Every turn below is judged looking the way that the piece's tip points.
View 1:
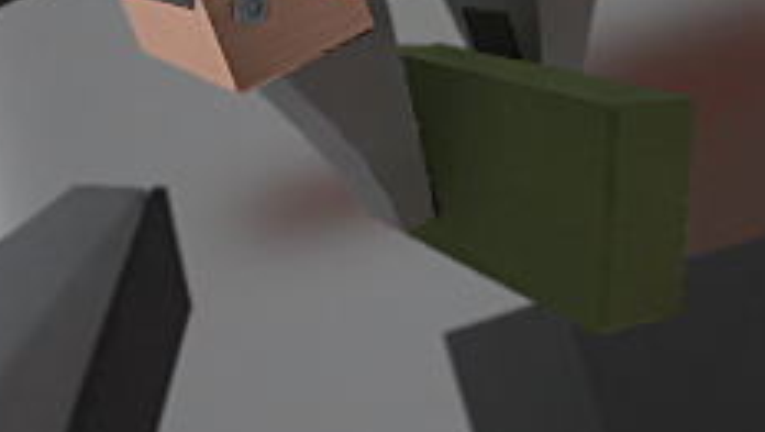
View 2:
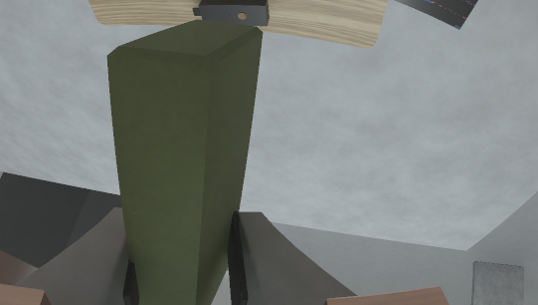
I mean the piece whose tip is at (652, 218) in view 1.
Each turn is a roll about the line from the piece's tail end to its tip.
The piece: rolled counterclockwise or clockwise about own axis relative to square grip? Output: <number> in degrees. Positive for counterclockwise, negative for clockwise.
22
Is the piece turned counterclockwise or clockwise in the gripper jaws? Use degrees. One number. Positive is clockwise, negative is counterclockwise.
-22
